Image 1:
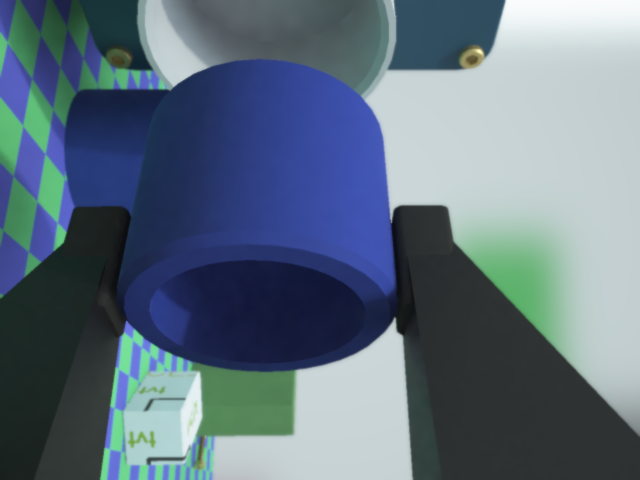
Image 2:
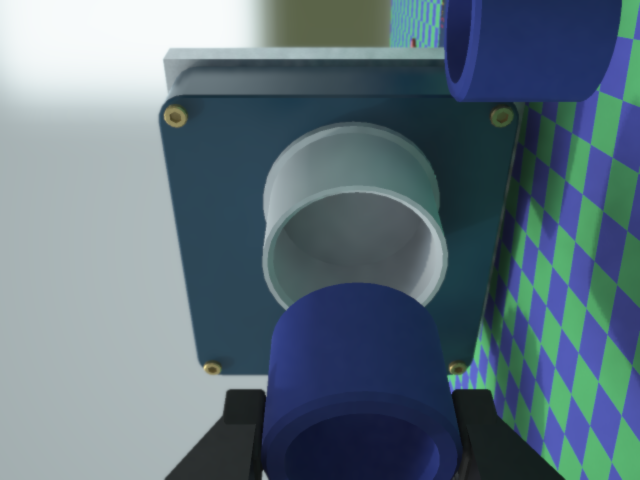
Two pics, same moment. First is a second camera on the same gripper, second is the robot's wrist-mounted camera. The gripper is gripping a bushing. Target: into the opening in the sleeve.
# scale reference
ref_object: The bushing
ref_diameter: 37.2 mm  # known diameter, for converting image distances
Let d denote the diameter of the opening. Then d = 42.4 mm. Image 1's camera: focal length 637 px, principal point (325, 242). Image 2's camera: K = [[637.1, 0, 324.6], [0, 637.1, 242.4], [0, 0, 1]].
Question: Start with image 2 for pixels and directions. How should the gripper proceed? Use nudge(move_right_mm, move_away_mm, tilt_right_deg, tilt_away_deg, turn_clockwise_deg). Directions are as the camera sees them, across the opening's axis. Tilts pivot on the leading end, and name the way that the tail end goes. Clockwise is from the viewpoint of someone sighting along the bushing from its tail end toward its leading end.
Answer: nudge(1.1, -0.7, 0, 0, 0)
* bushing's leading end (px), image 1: (267, 152)
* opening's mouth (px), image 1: (268, 41)
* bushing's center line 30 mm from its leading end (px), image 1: (259, 318)
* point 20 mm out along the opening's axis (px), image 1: (264, 116)
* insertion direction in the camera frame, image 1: [-0.01, -0.82, 0.57]
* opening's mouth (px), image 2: (354, 265)
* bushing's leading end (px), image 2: (355, 347)
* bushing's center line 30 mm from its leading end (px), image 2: (361, 464)
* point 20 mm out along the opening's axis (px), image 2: (358, 318)
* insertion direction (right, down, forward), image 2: [0.00, -0.58, 0.81]
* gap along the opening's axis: 28.9 mm
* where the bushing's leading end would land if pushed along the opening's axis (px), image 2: (350, 267)
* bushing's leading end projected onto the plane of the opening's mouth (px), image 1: (273, 38)

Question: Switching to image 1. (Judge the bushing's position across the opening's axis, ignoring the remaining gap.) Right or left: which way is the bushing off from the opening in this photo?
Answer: It's off to the right.

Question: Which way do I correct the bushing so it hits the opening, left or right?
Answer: left

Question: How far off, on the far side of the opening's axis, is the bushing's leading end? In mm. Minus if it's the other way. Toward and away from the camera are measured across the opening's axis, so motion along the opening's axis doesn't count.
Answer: -0.8

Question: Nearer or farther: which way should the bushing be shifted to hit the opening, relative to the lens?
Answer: Farther
